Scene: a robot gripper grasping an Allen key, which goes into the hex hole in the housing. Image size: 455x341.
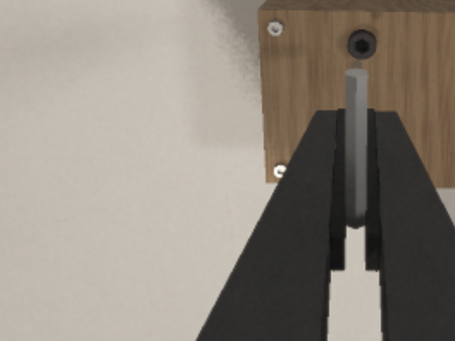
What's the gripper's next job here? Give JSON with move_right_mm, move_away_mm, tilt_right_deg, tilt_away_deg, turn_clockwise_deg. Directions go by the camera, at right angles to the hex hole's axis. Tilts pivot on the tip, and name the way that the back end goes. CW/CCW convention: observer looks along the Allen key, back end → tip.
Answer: {"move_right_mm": 0.9, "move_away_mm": -1.3, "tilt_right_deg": -2, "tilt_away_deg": 0, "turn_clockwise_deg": 0}
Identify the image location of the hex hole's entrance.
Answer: (361, 46)
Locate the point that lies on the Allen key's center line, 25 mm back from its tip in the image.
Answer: (356, 102)
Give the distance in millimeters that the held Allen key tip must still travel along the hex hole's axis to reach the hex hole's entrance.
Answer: 12.9 mm
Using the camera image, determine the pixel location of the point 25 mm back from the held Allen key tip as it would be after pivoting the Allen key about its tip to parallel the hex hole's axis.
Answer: (351, 102)
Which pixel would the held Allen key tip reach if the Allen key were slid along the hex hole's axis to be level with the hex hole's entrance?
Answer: (358, 50)
